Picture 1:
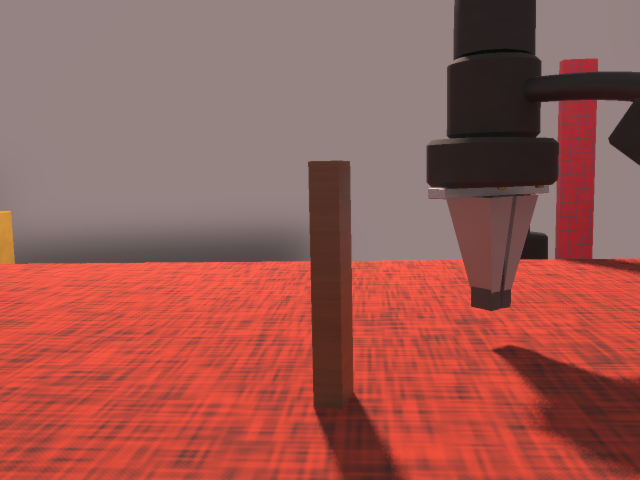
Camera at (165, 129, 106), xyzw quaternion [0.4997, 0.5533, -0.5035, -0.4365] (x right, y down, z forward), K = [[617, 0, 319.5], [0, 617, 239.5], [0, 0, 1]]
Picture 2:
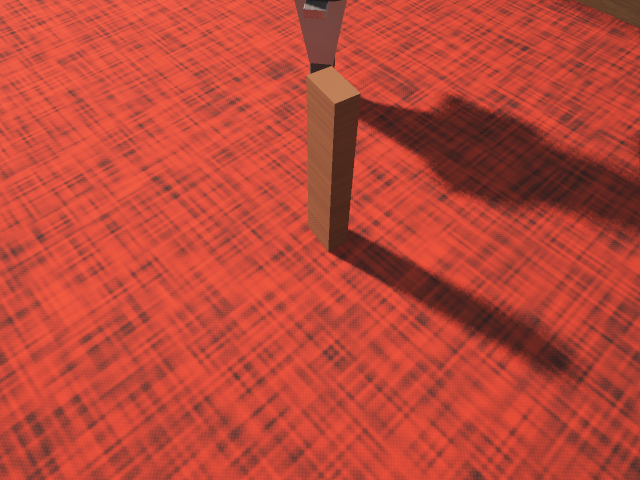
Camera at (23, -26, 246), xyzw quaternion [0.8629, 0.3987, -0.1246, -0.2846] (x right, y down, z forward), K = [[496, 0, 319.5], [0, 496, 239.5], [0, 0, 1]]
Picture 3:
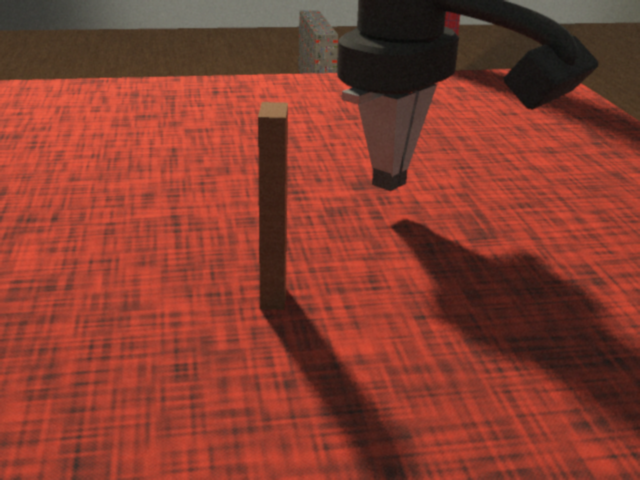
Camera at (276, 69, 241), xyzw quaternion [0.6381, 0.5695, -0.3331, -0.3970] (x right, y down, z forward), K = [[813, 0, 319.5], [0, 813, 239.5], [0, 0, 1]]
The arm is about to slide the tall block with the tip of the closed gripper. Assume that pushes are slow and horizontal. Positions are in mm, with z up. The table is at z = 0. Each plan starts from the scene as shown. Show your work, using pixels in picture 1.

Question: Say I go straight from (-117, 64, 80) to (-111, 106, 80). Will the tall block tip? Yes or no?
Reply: Center of mass: (332, 282)
Path: (255, 227) to (343, 227)
The push is 80 mm up, and the edge of the base is 7 mm past the center of mass.
Tipping takes table friction over about 0.1, and most tables have more.
Answer: Yes

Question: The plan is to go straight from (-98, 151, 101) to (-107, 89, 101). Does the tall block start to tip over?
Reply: Center of mass: (332, 282)
Path: (449, 181) to (303, 183)
The push is 101 mm up, and the edge of the base is 8 mm past the center of mass.
Tipping takes table friction over about 0.1, and most tables have more.
Answer: Yes.
